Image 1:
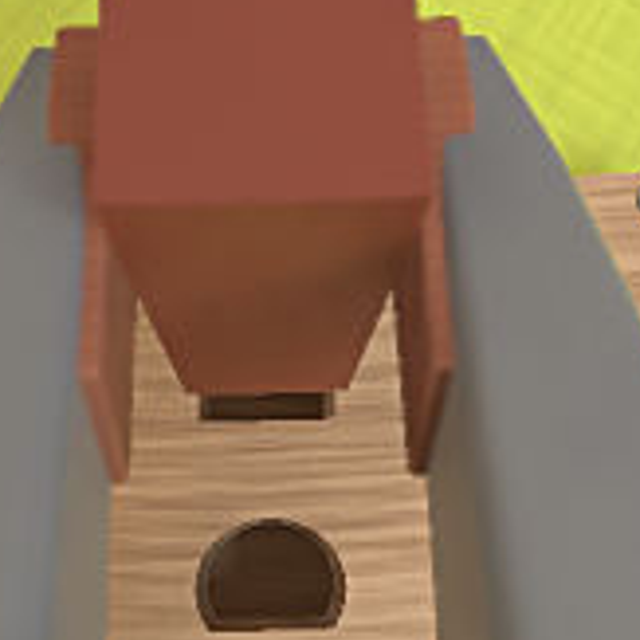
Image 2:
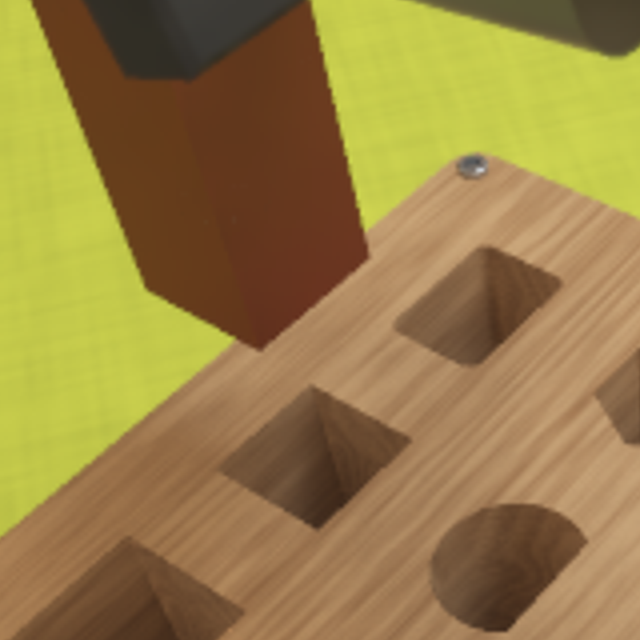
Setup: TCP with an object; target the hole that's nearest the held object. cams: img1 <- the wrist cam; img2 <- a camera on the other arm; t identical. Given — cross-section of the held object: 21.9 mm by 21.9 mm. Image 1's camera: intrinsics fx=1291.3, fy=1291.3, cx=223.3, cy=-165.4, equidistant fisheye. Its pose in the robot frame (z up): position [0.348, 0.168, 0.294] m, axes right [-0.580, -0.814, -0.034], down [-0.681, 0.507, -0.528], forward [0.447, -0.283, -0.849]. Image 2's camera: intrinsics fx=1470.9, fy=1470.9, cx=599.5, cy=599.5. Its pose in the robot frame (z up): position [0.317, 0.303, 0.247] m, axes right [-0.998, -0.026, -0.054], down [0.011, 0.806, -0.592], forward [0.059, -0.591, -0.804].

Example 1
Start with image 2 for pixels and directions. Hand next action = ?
It's lined up and straight, so push it straight in.

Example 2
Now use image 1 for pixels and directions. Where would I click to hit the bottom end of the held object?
(265, 317)

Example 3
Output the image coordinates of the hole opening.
(266, 355)

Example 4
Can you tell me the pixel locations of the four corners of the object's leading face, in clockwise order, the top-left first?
(186, 243), (340, 239), (347, 390), (186, 394)

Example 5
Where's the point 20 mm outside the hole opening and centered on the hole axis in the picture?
(265, 335)

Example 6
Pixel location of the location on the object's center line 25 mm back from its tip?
(264, 279)

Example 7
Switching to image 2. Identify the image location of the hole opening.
(314, 454)

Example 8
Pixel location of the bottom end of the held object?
(258, 274)

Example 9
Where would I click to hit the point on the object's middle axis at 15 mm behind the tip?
(230, 184)

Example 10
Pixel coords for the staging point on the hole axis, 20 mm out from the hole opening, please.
(285, 362)

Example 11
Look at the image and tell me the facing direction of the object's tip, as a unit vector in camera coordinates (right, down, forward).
[0.05, 0.59, 0.80]

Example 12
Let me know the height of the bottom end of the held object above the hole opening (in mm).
37 mm

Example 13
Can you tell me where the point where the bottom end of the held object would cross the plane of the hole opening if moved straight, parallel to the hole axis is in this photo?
(315, 454)

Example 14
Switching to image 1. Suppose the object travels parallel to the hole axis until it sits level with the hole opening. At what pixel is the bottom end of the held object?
(266, 356)

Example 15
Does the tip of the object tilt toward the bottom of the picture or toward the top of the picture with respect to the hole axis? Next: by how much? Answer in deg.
0°

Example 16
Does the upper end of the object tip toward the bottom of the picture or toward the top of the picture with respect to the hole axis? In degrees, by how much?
0°
